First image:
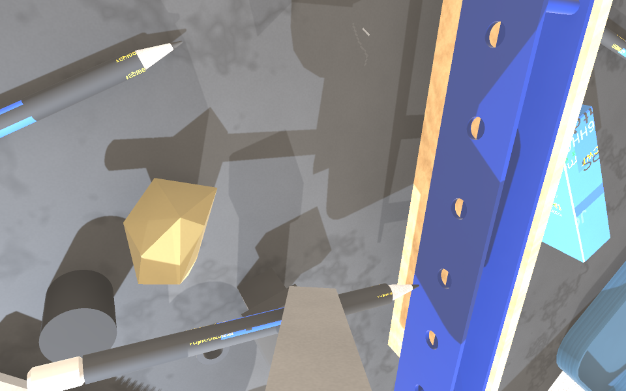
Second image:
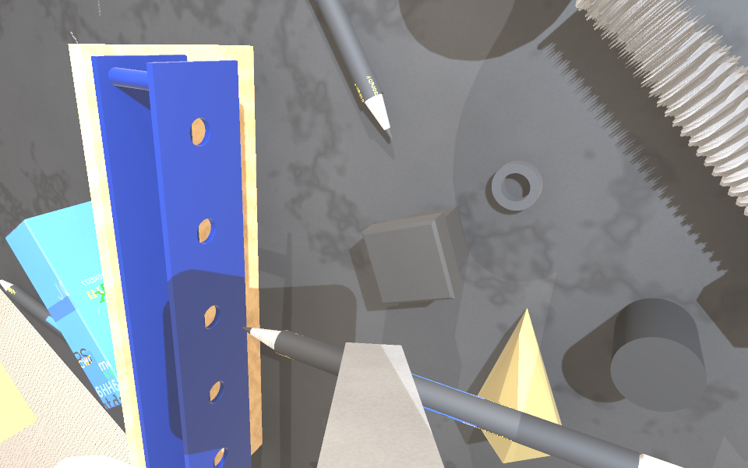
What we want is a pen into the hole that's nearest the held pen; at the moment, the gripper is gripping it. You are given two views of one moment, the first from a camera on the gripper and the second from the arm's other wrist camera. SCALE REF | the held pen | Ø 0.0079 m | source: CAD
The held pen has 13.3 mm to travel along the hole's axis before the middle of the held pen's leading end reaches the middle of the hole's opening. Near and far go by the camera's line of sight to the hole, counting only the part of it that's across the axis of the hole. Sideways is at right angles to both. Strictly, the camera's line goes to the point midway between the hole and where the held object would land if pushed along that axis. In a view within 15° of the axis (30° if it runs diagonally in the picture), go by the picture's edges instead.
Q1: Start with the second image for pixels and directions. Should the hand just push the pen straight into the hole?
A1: Yes. It's lined up and straight, so slide it straight in.

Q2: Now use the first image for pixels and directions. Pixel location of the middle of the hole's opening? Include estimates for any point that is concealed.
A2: [444, 278]

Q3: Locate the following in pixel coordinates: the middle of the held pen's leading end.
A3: [418, 285]

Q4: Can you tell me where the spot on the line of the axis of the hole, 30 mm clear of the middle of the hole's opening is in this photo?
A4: [384, 293]

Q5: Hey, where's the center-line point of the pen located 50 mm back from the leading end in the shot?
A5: [305, 314]

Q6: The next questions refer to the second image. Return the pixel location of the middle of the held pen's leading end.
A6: [242, 327]

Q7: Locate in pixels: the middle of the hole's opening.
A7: [211, 317]

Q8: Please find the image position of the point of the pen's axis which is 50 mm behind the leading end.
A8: [378, 376]

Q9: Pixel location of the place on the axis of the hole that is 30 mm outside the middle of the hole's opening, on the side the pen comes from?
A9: [284, 343]

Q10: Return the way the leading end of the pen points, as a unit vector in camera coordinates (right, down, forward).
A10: [-0.90, -0.21, 0.39]

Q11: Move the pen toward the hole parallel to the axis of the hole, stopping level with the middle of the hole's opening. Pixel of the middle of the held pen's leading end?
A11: [212, 316]

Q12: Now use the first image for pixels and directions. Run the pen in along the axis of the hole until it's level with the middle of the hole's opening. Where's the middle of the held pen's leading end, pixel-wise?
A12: [444, 279]
